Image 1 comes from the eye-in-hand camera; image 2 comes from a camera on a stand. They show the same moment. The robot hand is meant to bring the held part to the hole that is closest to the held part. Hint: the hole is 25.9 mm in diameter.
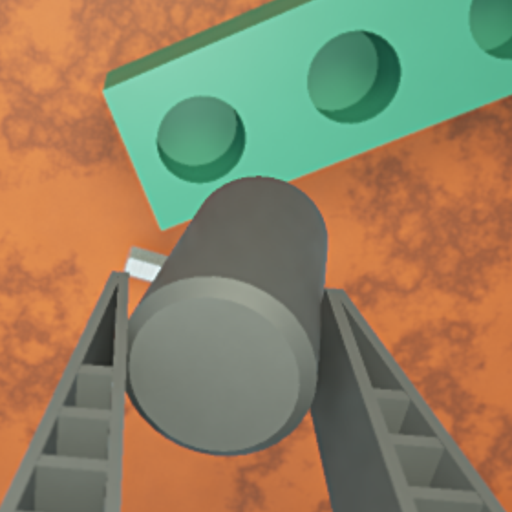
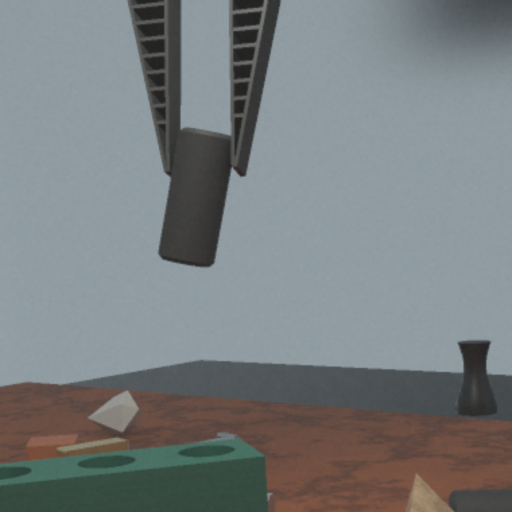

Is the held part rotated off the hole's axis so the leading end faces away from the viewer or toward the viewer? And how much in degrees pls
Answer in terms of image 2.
Away, 3 deg
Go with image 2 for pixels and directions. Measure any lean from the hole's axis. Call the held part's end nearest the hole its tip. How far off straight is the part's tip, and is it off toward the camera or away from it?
3°, away from the camera
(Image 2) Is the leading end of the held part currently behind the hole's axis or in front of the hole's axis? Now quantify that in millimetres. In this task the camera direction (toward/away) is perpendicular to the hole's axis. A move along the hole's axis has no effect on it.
Behind, 2.3 mm
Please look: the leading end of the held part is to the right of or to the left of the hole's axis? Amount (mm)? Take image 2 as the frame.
Left, 4.1 mm
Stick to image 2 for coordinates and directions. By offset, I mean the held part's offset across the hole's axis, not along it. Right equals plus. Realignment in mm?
4.1 mm
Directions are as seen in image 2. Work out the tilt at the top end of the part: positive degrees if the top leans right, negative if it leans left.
+14°
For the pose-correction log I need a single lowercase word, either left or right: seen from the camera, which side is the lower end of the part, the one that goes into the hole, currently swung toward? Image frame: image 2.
left
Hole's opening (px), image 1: (201, 140)
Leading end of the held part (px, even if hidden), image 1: (259, 238)
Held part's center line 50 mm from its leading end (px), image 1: (221, 348)
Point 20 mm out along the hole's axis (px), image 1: (206, 155)
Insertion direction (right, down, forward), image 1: [0.05, -0.34, 0.94]
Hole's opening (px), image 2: (206, 451)
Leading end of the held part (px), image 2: (185, 262)
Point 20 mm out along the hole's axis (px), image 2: (203, 407)
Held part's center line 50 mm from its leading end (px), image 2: (205, 151)
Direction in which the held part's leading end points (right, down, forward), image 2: [-0.18, 0.97, 0.16]
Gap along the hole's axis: 85.6 mm
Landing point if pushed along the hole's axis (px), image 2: (197, 450)
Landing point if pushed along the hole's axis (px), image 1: (216, 145)
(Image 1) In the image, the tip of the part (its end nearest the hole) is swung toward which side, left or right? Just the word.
right
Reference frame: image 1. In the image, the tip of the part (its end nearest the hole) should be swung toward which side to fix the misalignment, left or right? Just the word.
left
